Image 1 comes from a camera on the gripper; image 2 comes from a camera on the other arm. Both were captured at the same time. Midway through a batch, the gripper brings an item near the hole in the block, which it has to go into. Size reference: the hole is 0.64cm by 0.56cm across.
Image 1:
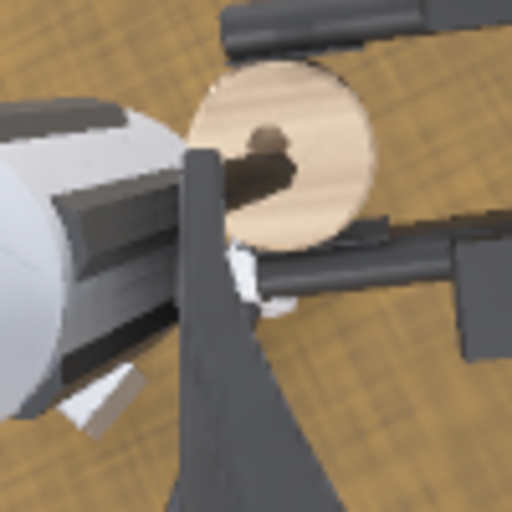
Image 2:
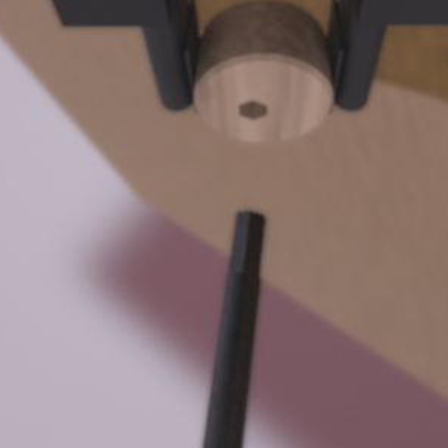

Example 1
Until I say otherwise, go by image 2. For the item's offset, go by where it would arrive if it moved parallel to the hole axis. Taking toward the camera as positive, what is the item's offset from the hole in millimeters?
1.4 mm

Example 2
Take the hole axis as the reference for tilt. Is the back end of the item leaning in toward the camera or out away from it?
away

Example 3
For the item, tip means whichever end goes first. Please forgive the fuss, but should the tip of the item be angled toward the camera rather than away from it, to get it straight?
No

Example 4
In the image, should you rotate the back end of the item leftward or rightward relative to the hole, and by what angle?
Rightward, 6°
